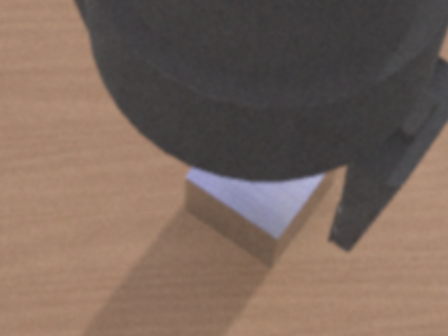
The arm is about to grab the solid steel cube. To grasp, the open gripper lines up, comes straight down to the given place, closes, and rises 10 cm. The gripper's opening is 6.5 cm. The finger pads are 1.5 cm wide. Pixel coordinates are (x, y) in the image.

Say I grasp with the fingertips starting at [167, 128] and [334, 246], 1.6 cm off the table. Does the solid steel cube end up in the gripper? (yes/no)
yes
